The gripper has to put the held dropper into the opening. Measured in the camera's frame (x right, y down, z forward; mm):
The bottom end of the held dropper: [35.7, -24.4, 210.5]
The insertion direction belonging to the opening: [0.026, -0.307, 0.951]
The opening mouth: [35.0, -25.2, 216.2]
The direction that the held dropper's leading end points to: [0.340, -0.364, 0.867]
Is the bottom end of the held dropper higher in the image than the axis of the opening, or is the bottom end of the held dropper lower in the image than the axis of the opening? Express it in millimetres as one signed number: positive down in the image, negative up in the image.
-1.0

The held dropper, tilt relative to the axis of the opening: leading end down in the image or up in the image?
Up

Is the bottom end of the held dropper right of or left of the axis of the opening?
Right

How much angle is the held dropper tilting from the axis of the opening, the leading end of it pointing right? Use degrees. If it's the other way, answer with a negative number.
18
